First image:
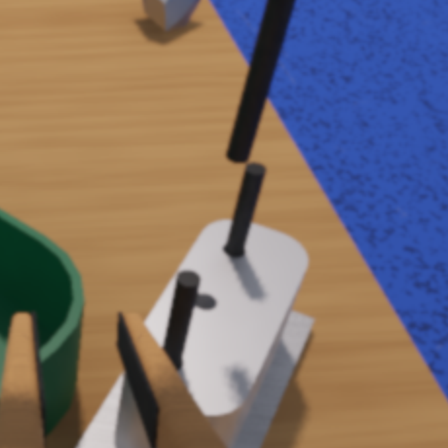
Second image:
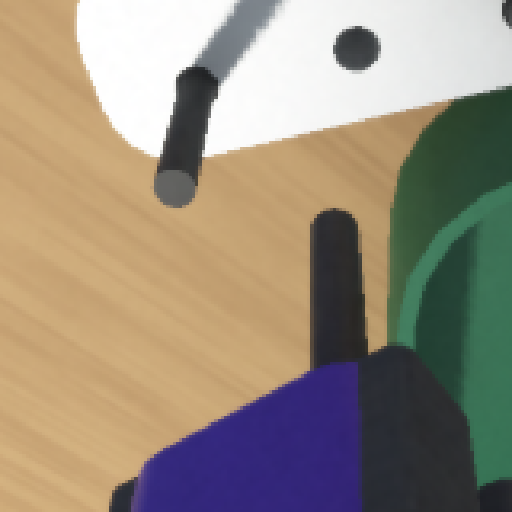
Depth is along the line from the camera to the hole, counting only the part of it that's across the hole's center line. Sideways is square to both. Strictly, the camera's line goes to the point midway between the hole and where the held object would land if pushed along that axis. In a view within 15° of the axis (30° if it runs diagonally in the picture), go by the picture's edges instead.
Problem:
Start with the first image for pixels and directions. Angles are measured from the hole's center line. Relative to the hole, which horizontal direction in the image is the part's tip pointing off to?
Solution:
Left

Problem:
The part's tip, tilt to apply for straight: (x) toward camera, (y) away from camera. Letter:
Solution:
x

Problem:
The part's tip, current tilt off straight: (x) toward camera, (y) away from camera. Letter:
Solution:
y

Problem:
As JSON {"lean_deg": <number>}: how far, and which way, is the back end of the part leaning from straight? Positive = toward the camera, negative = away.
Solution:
{"lean_deg": 2}

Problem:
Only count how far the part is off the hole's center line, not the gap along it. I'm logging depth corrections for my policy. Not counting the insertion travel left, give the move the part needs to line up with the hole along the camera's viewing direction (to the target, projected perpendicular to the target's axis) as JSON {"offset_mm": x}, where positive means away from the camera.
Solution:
{"offset_mm": -3}

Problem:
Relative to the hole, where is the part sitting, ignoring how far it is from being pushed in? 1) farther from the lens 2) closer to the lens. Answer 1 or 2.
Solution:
1

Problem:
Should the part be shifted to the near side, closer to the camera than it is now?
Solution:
Yes
